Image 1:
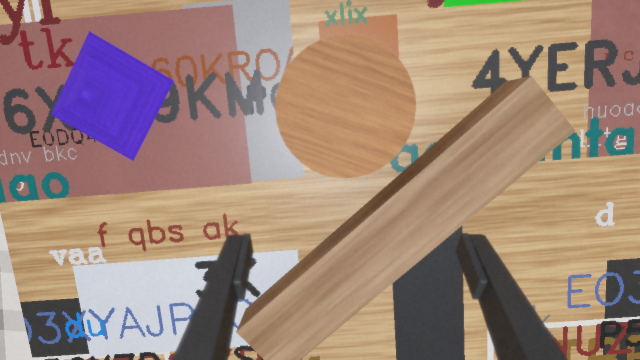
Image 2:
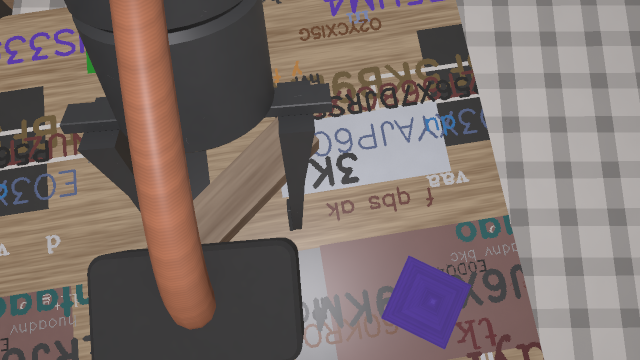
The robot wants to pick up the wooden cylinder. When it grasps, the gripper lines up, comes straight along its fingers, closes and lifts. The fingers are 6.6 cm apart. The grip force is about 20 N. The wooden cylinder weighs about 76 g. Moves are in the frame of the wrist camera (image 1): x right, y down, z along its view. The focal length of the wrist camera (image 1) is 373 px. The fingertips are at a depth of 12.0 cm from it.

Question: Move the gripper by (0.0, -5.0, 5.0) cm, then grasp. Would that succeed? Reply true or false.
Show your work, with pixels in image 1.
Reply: Open fingertips: (272, 114) and (417, 114)
Their height above the table: 3.2 cm
Way in: clear.
The fingers overlap it by 2.3 cm from their tips.
Width at the pads: 5.6 cm
Once gripped, the pads press on it head-on.
Weight: about 76 g
Center of mass: (342, 110)
The pads can hold that.
Answer: true

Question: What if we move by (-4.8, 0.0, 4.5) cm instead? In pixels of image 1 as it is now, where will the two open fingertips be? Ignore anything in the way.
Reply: (161, 225) and (310, 224)

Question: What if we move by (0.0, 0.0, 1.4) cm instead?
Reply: (259, 235) and (443, 234)
